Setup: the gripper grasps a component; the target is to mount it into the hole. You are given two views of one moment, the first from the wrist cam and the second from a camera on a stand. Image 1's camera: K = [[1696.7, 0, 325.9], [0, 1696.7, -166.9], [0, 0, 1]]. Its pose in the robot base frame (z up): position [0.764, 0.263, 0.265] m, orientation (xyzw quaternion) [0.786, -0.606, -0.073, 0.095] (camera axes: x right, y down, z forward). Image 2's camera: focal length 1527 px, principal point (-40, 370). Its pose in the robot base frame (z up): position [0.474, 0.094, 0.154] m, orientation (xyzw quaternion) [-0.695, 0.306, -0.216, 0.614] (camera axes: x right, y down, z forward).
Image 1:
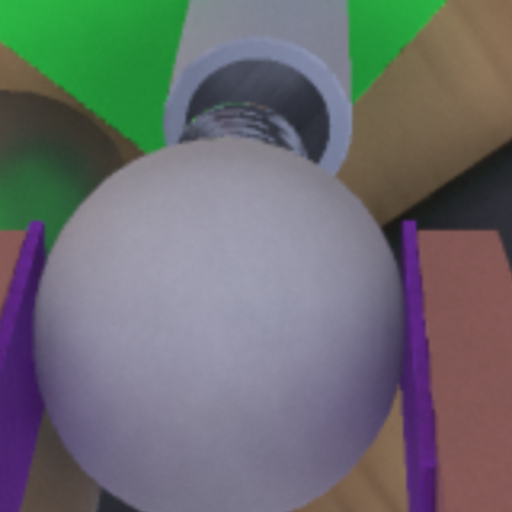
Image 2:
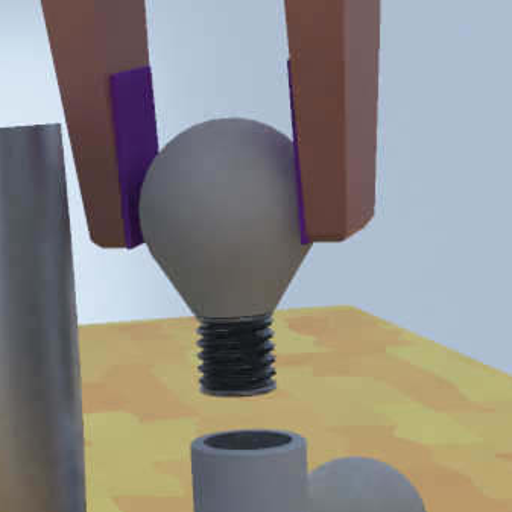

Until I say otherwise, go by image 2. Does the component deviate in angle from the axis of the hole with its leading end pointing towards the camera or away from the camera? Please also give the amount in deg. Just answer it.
0°
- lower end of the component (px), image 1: (240, 162)
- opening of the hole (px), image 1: (257, 126)
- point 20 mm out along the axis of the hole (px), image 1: (249, 212)
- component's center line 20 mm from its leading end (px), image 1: (229, 257)
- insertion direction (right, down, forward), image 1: [0.00, -0.24, 0.97]
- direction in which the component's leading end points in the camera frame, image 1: [0.00, -0.24, 0.97]
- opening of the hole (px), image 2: (247, 440)
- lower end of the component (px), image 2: (237, 390)
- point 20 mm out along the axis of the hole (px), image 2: (242, 328)
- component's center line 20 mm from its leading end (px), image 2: (232, 277)
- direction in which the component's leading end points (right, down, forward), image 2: [0.08, 0.99, 0.15]
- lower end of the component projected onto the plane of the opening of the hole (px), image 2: (240, 440)
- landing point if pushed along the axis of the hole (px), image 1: (244, 127)

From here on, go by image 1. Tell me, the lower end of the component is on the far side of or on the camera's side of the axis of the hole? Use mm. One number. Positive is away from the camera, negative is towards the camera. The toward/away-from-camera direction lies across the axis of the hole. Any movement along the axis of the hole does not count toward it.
0.2

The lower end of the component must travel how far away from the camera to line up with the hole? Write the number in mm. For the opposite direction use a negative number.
-0.2

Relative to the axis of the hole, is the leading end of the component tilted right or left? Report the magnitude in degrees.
0°
